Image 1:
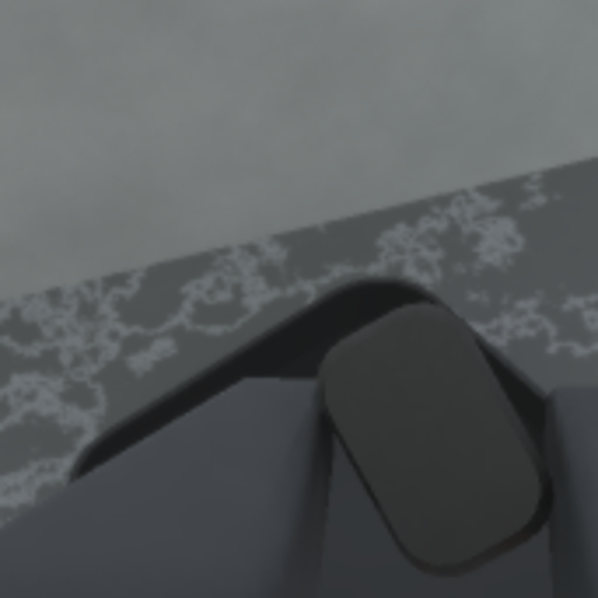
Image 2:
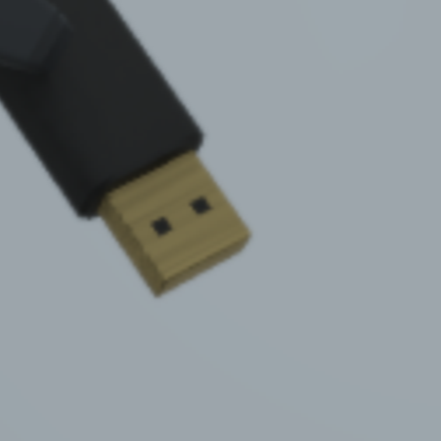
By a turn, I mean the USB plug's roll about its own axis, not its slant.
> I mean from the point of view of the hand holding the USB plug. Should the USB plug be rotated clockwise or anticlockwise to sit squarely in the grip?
Clockwise
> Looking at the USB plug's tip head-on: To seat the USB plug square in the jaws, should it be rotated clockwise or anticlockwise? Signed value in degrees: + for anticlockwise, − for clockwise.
31
